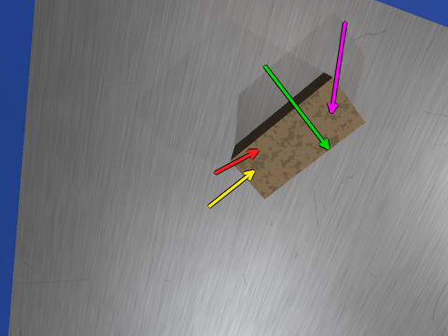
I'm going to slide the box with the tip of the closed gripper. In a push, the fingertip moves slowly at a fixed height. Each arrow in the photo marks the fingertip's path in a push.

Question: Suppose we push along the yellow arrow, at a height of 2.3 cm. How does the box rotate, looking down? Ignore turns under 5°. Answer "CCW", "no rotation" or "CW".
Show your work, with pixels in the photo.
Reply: The push goes from [209, 206] to [253, 171].
In the photo, it goes mostly right.
The center of mass is at [294, 135].
The push's line passes through the center of mass.
Pushing right, through the center of mass, slides it with almost no turn.
Answer: no rotation
